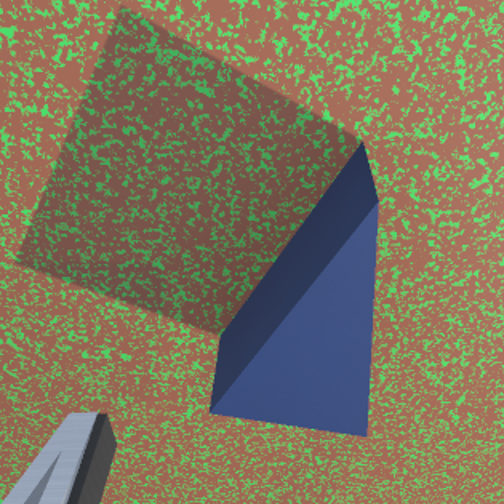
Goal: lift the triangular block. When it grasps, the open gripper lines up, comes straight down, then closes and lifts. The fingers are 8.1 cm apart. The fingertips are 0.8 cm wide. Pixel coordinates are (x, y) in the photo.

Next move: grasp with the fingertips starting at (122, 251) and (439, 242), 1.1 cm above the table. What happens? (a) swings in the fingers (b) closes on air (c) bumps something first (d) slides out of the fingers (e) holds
e
